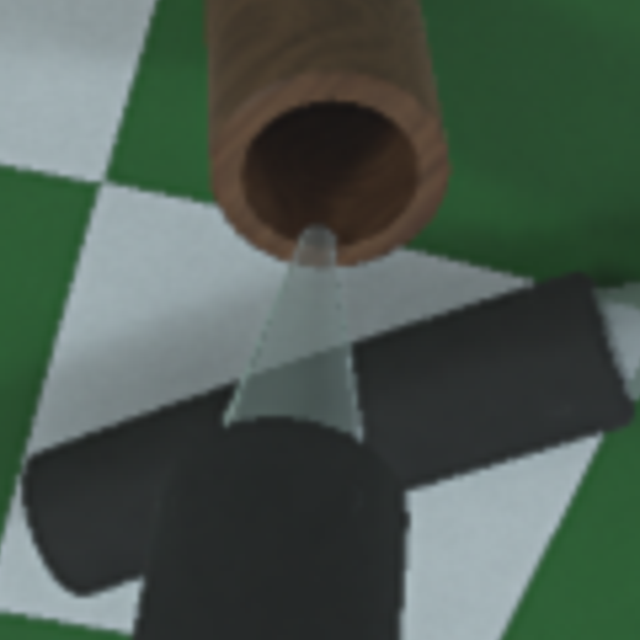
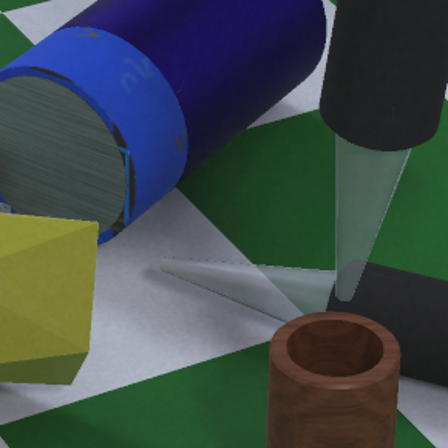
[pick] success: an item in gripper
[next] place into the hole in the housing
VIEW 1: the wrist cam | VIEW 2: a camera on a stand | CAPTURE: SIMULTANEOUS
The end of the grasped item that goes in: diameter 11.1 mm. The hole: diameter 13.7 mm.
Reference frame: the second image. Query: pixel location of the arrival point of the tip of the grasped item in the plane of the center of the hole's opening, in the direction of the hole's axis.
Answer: [341, 353]
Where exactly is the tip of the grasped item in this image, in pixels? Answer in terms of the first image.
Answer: [317, 238]
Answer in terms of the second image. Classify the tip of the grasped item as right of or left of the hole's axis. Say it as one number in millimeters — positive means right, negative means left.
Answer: 0.9
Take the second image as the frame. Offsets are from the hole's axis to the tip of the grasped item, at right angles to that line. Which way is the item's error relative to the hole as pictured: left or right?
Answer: Right
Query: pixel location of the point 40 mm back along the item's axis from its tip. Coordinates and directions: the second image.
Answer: [390, 56]
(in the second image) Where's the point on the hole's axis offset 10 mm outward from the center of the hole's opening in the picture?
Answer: [338, 288]
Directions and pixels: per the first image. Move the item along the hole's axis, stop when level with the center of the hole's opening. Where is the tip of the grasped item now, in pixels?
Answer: [311, 171]
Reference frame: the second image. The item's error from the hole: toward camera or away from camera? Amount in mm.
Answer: Toward camera, 1.2 mm.
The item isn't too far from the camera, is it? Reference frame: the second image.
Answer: No, it isn't.
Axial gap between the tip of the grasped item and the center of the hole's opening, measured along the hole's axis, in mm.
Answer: 9.6 mm
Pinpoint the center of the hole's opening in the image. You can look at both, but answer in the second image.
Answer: [335, 347]
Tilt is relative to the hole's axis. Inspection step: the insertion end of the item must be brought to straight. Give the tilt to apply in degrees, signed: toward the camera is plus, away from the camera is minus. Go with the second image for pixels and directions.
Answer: 3.2°
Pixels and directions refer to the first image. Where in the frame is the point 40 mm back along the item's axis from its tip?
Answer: [270, 612]
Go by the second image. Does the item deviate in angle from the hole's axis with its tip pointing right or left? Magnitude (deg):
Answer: left, 6.1°
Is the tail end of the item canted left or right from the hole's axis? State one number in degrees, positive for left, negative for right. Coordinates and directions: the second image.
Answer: -6.1
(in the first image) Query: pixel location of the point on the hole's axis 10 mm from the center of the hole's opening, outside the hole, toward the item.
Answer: [337, 244]
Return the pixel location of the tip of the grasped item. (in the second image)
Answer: [344, 296]
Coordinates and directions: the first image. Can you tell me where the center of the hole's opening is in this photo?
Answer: [330, 175]
